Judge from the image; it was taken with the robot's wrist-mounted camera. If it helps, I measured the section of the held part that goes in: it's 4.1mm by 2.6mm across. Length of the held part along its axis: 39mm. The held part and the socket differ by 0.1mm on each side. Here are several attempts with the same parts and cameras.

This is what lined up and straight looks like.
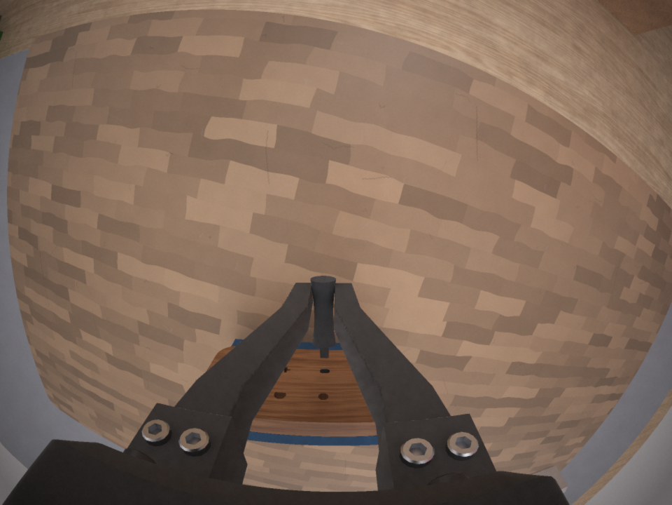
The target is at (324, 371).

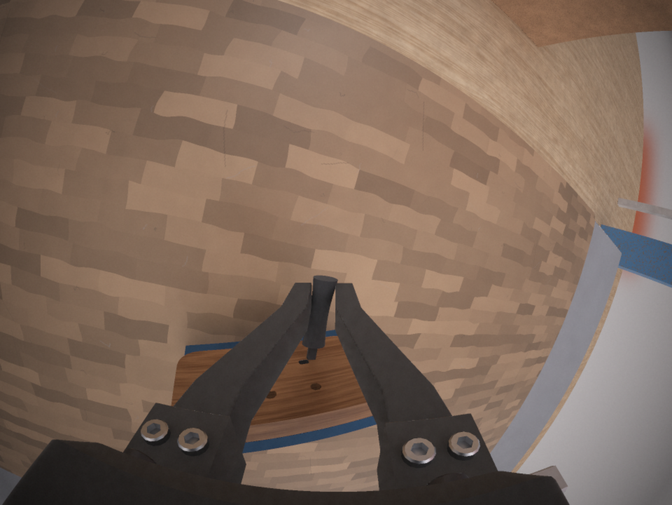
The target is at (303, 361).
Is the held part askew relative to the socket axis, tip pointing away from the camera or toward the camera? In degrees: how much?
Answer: 3.3° toward

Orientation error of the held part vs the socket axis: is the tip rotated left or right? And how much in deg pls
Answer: 8.5° left
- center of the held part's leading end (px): (310, 358)
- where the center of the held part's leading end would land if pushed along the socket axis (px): (310, 360)
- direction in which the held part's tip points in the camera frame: [-0.18, 0.97, 0.19]
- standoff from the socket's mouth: 1 mm

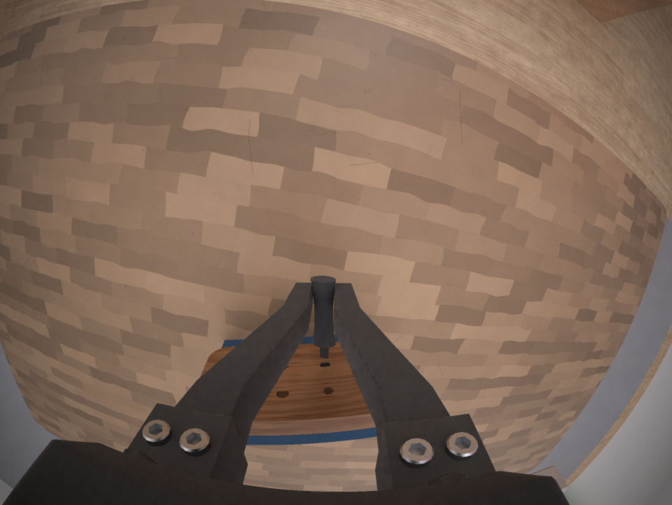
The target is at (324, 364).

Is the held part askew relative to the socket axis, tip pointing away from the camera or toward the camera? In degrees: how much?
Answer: 1.0° toward

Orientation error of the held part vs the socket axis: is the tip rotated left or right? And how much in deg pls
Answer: 1.8° left
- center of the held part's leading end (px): (324, 356)
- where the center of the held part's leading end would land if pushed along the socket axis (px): (324, 361)
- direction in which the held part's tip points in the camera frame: [0.00, 0.96, 0.28]
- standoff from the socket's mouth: 3 mm

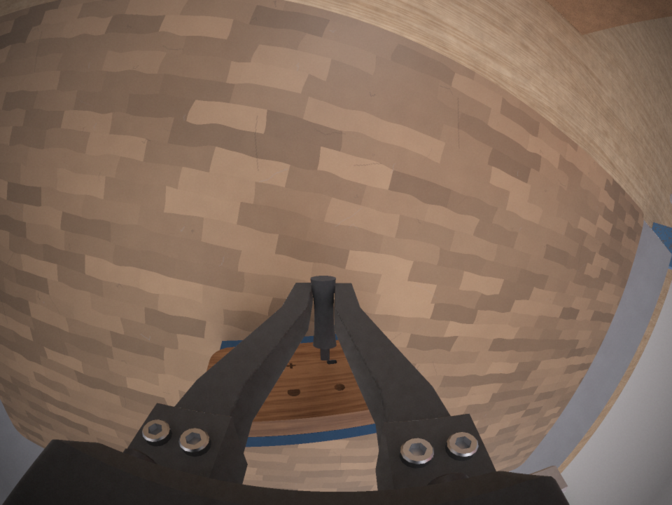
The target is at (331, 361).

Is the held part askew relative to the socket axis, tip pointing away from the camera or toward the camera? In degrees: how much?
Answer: 4.1° toward

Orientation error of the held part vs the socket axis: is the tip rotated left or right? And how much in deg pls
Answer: 0.6° right
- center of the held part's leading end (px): (325, 359)
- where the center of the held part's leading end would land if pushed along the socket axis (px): (325, 362)
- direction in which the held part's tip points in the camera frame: [0.01, 0.98, 0.21]
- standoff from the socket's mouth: 2 mm

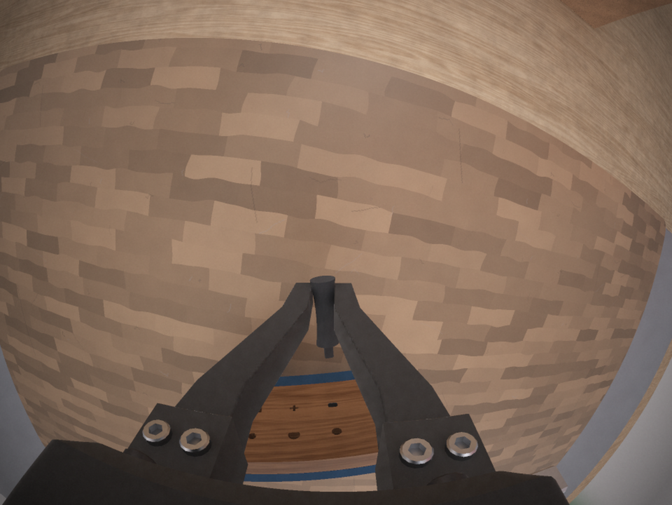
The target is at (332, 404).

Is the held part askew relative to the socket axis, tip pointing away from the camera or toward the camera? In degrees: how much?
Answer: 2.0° away

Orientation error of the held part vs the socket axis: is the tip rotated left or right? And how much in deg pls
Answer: 0.5° right
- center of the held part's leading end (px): (329, 356)
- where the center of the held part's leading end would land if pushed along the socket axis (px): (332, 395)
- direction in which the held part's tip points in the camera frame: [0.06, 0.96, 0.28]
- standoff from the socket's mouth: 25 mm

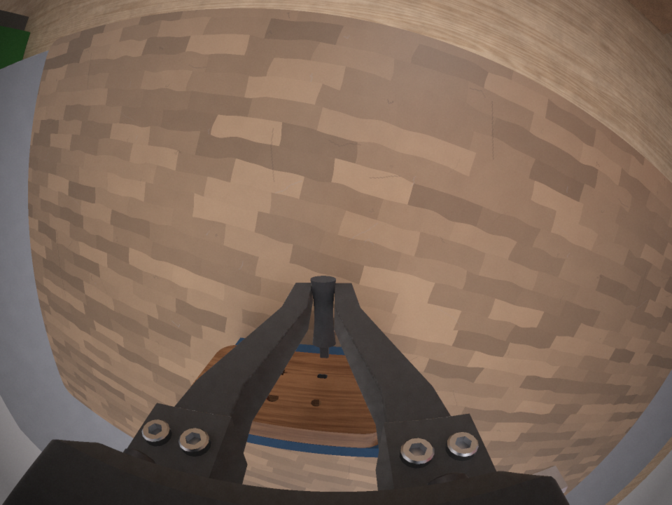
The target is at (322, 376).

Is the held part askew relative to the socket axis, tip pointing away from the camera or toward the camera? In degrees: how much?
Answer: 0.0°

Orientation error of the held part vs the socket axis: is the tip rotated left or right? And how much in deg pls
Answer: 0.0°
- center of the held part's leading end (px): (324, 356)
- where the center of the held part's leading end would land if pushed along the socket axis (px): (324, 369)
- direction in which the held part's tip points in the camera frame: [0.00, 0.96, 0.28]
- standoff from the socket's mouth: 8 mm

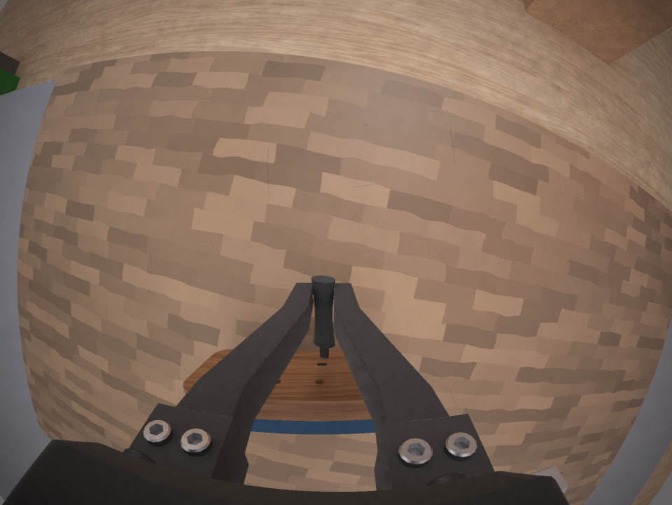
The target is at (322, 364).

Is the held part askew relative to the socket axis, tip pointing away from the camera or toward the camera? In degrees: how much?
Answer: 13.6° away

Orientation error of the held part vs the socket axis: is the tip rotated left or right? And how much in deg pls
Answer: 1.2° left
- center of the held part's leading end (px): (324, 356)
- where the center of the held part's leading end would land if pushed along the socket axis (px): (324, 363)
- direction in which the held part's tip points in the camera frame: [0.00, 0.96, 0.28]
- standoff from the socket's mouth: 3 mm

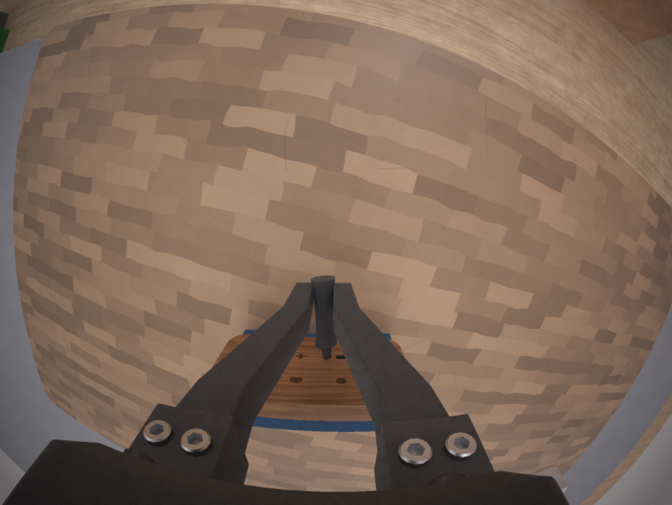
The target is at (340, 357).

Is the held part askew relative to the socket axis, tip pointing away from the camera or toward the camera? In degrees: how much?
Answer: 0.2° toward

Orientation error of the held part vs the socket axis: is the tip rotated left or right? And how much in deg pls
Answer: 2.8° right
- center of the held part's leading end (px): (327, 357)
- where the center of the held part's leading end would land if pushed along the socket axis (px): (327, 360)
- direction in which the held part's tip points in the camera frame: [0.03, 0.97, 0.24]
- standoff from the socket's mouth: 2 mm
